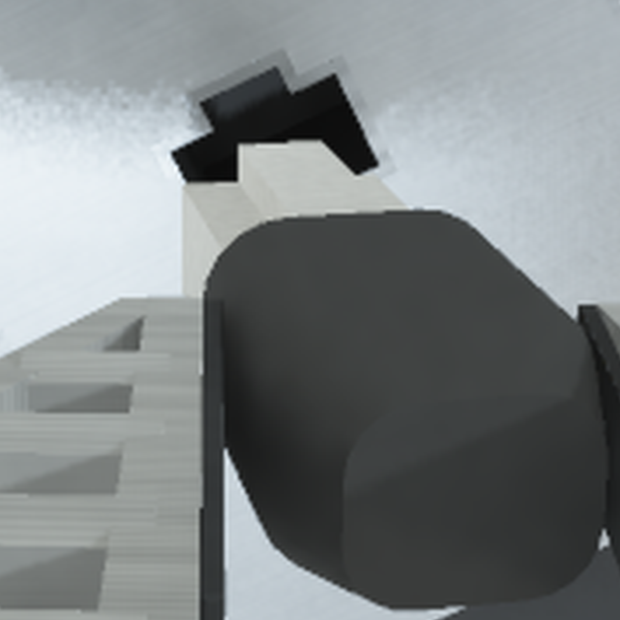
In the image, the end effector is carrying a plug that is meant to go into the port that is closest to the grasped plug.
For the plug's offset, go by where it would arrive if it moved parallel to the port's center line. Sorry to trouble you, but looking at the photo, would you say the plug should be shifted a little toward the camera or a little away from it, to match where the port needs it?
away
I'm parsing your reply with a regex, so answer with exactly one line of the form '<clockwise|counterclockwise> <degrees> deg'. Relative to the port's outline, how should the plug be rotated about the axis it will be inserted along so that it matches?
counterclockwise 26 deg
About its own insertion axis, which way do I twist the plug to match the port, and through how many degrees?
Counterclockwise, through 26 degrees.
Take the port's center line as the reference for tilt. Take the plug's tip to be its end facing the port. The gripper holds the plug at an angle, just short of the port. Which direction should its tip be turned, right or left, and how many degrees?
Right, 8 degrees
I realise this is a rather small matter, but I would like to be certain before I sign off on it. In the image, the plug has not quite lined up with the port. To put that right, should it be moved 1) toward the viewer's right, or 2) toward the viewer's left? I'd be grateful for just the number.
1
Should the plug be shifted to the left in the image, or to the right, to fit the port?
It should be shifted to the right.
